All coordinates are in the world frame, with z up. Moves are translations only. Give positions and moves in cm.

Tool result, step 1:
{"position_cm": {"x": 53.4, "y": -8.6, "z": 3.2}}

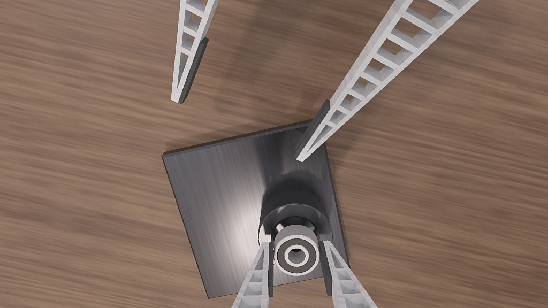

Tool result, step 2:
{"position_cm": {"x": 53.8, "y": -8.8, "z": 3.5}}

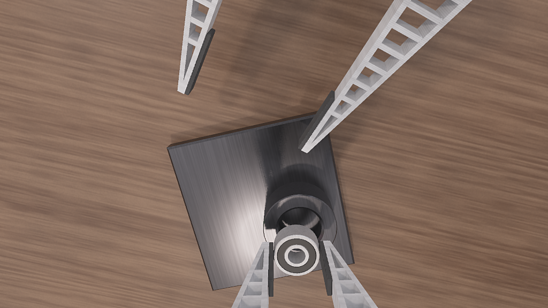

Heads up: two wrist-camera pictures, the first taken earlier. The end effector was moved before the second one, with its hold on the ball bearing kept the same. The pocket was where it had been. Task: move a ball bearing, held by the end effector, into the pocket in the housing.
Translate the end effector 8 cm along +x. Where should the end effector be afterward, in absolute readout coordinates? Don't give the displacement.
{"x": 61.8, "y": -8.8, "z": 3.5}
